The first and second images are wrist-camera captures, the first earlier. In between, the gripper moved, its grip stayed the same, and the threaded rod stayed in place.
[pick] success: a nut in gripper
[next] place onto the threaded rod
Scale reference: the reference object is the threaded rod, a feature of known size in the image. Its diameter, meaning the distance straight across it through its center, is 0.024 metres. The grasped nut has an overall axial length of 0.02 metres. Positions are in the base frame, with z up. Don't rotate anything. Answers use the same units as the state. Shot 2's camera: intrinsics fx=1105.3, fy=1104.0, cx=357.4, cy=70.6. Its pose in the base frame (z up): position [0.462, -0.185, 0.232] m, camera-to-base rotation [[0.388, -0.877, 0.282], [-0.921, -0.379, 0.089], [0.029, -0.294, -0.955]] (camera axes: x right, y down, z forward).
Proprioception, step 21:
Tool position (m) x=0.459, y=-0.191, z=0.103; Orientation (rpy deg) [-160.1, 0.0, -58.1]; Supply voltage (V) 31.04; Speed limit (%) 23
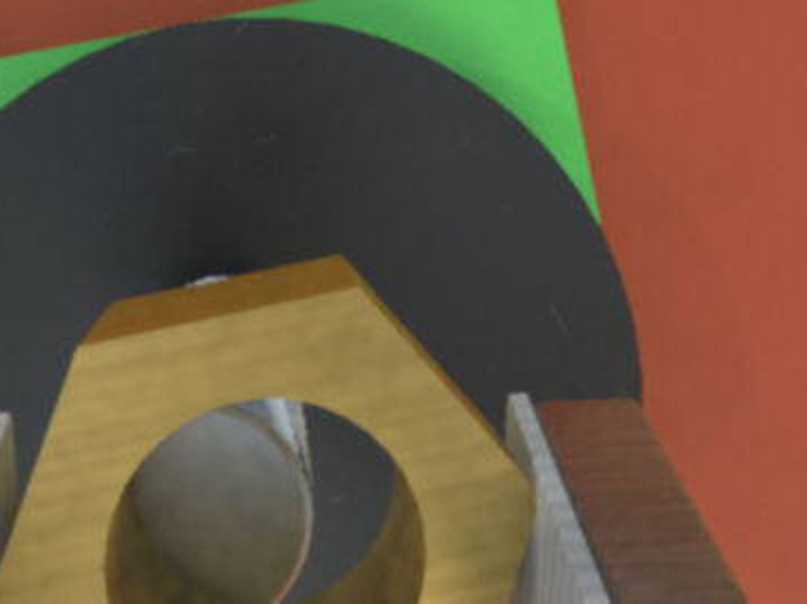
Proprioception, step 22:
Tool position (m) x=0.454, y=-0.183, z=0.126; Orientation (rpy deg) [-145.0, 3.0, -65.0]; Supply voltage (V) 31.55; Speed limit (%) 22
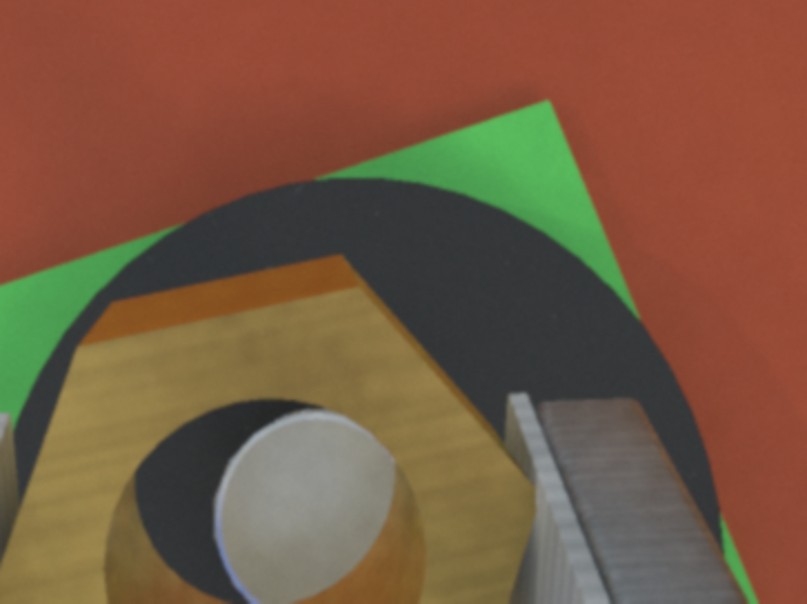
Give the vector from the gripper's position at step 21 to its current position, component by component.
x=-0.005, y=0.008, z=0.023
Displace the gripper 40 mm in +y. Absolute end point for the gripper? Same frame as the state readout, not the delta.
x=0.454, y=-0.143, z=0.126
